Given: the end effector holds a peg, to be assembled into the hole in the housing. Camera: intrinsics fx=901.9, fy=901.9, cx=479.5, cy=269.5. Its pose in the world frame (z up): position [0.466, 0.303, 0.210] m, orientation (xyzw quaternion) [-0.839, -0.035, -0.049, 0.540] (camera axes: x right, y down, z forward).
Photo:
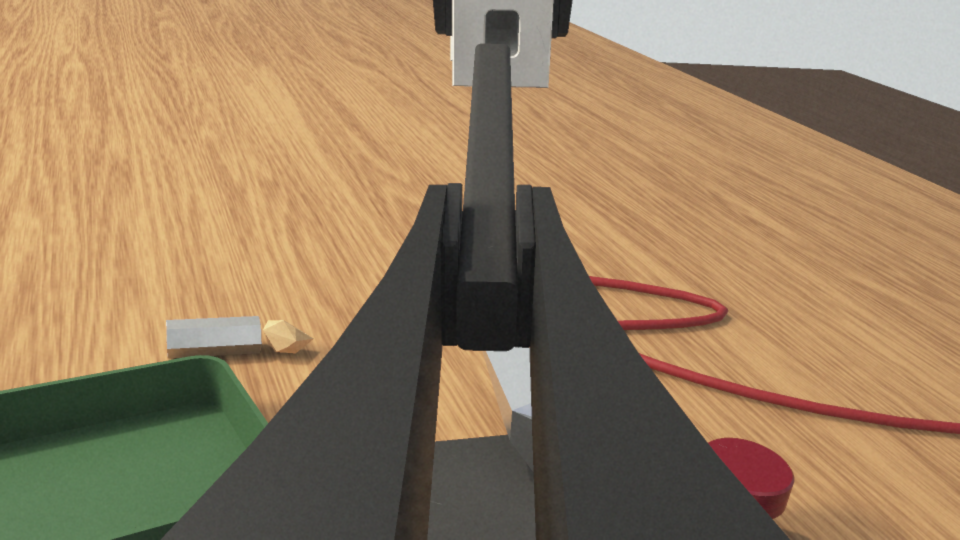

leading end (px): (492, 67)
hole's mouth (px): (501, 33)
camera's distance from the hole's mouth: 20.6 cm
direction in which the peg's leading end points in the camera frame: [0.02, -0.52, 0.85]
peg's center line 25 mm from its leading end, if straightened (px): (491, 114)
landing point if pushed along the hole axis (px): (493, 33)

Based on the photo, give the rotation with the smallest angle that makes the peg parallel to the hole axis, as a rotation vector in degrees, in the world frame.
[0, 0, 0]

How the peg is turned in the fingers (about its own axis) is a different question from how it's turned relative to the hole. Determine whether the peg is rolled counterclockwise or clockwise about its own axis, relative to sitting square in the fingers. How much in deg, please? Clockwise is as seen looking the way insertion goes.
0°

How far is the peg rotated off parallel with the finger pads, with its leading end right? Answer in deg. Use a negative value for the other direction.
0

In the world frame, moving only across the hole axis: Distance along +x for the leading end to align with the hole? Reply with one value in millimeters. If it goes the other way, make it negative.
1.9

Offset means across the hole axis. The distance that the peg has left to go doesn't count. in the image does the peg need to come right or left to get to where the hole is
right

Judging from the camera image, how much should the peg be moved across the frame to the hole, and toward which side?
2.0 mm toward the right

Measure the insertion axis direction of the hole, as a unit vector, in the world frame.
[0.00, 0.99, 0.12]
